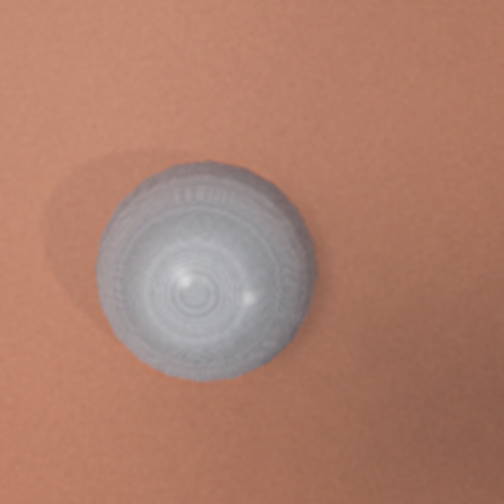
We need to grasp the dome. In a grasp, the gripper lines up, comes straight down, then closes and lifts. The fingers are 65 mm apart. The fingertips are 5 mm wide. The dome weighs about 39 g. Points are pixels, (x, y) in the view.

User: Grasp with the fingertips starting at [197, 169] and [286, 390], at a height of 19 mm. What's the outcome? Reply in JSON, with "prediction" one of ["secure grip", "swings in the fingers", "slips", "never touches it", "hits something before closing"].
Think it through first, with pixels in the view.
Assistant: Way in: clear.
The fingers overlap it by 11 mm from their tips.
They meet a corner or a slope.
That's too steep for friction to hold.
Answer: {"prediction": "slips"}
